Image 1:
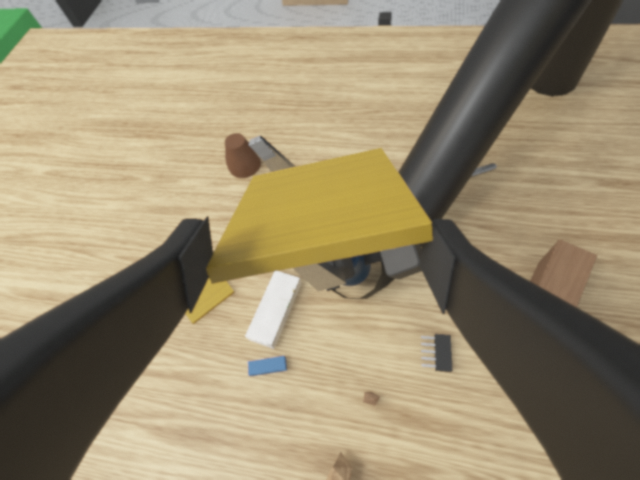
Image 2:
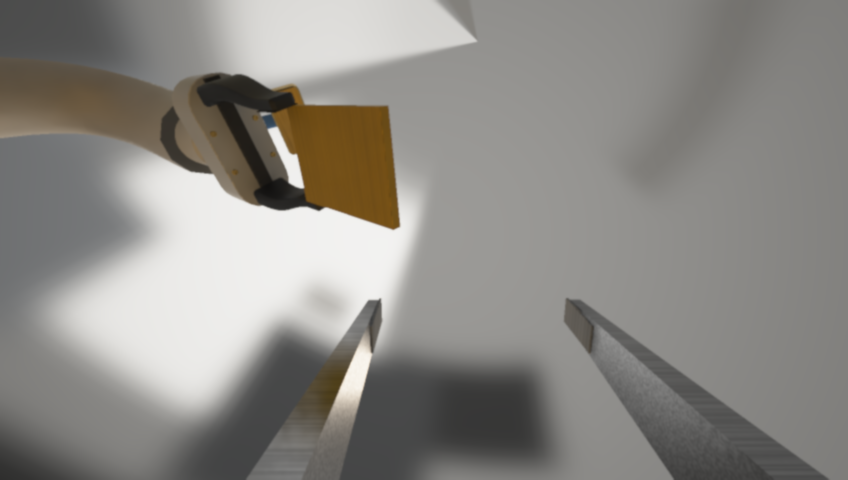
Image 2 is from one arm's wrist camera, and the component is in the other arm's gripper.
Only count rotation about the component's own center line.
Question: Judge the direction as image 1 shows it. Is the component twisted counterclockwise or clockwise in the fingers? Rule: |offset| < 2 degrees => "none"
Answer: Counterclockwise

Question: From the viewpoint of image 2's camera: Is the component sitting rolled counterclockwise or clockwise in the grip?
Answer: Clockwise

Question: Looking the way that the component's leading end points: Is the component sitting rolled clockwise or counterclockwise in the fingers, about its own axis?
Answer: Counterclockwise

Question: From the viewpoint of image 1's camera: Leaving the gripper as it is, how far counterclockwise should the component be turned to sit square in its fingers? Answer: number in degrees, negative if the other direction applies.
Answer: -13
